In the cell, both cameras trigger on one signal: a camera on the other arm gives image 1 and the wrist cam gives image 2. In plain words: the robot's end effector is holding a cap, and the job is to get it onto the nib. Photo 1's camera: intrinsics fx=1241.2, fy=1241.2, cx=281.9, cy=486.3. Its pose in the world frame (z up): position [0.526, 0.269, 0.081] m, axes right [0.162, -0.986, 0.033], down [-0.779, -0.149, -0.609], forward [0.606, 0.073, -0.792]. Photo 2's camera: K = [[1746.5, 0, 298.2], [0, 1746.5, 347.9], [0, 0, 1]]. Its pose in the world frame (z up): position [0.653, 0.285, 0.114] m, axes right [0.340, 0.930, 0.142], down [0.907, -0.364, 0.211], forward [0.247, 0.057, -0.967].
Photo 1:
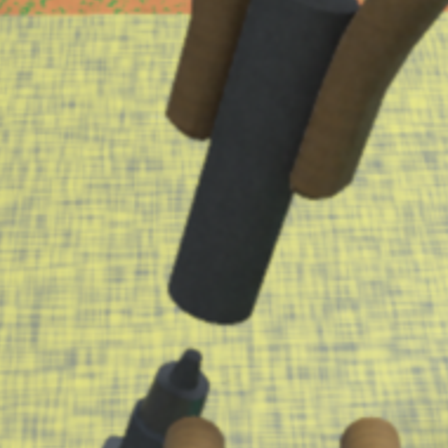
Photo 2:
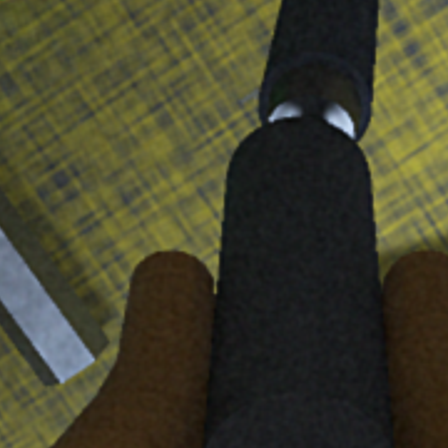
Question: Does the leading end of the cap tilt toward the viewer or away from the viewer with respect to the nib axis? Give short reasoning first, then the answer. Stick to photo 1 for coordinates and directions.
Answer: Leading end at [210, 299]
50 mm back along its center line: [296, 32]
If it were straight, that would be at [307, 44]
The difference has a component of 7.5 px away from the viewer
At about 2.65 px/mm, that's 7.5 / 2.65 = 2.8 mm
Its tail end leans asin(2.8 / 50) = 3° that way, so its leading end points toward the viewer
Answer: Toward
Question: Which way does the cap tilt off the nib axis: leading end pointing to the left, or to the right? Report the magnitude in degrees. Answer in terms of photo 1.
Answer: Right, 3°
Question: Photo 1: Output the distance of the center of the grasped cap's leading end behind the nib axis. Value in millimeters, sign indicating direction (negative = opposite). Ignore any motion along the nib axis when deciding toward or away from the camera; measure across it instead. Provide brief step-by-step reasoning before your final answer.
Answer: Photo 1: leading end at [210, 299], nib at [193, 354]
Photo 2: leading end at [298, 182], nib at [307, 157]
Let g be the gap along the axis, d the offset away from photo 1's camera, and s the offset to the right in photo 1
s ≈ -0.7 mm
In photo 1 it looks 10.1 mm out along the axis: 0.8 g + 0.6 d = 10.1
In photo 2 it looks 2.9 mm out along the axis: 0.37 g + 0.84 d + 0.4 s = 2.9
Solving: g = 14.6 mm, d = -2.7 mm
Answer: -2.7
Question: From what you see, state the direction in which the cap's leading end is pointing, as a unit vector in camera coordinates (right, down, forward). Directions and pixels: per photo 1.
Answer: [-0.30, 0.73, 0.62]
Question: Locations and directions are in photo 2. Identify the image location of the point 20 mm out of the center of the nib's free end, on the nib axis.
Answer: [296, 225]
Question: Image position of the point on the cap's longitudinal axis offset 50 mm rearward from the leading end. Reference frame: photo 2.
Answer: [298, 430]
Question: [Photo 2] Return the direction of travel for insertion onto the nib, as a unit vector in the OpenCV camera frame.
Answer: [0.06, -0.47, 0.88]
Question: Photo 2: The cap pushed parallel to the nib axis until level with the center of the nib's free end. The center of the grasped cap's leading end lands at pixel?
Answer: [306, 134]
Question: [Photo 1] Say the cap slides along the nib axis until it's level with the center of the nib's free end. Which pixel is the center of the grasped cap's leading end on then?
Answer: [186, 361]
